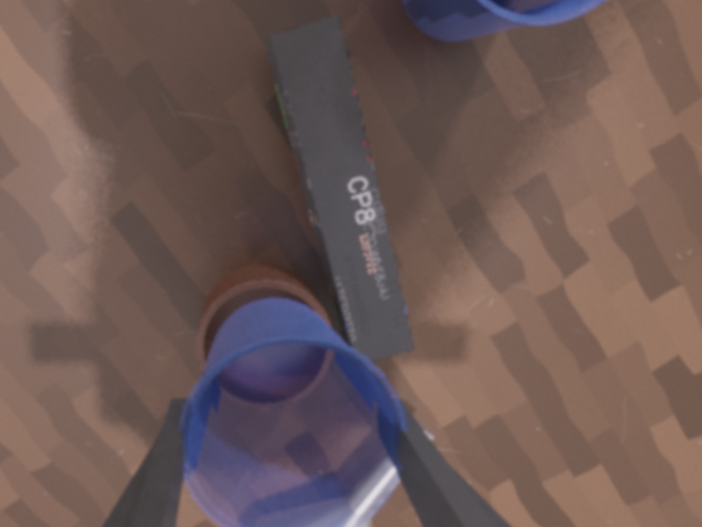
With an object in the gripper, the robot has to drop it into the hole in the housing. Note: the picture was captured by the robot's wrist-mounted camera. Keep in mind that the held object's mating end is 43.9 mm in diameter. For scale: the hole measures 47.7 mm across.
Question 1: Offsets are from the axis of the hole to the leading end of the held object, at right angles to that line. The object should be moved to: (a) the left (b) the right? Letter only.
a

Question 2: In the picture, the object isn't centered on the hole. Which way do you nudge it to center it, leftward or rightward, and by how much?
Leftward, 2.6 mm

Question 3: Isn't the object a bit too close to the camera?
Yes

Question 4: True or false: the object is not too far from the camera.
True

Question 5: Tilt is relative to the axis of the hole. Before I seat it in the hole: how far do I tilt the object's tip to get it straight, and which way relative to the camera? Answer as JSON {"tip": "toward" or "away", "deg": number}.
{"tip": "toward", "deg": 4}

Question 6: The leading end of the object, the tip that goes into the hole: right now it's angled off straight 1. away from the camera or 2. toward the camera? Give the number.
1

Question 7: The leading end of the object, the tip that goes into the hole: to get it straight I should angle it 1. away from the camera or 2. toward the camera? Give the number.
2
